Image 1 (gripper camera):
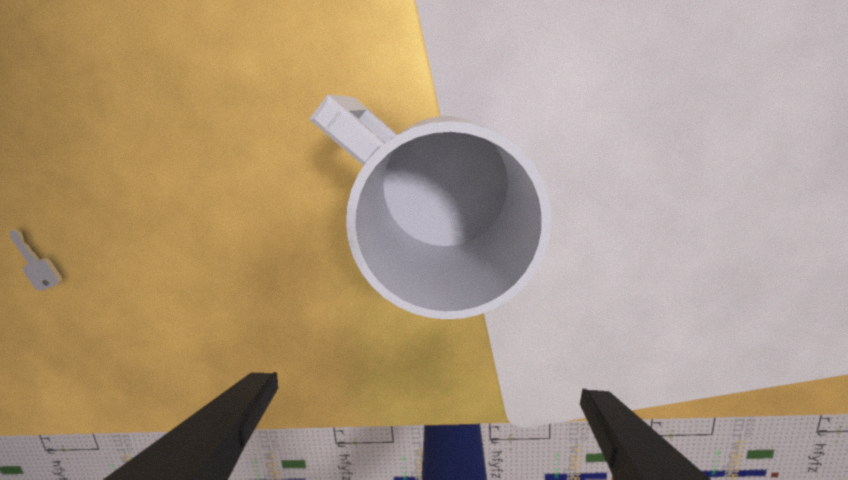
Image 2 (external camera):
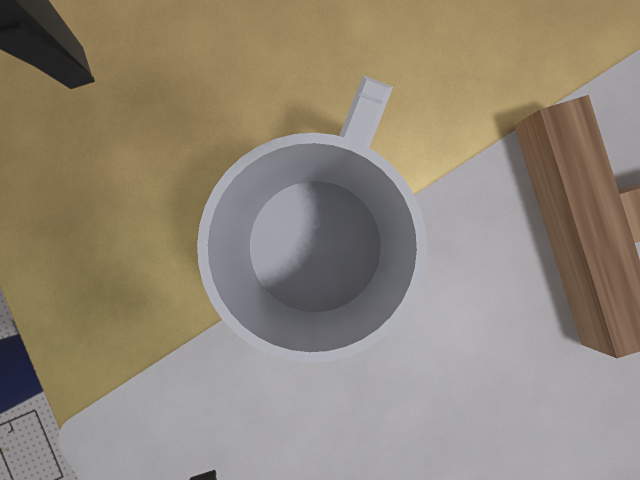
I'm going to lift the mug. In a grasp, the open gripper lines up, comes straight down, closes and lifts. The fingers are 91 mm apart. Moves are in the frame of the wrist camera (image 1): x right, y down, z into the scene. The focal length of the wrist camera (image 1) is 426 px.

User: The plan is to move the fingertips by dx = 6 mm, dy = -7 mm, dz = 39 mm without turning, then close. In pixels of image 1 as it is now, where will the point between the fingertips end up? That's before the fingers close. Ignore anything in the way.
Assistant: (442, 335)

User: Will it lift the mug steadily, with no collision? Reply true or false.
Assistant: false
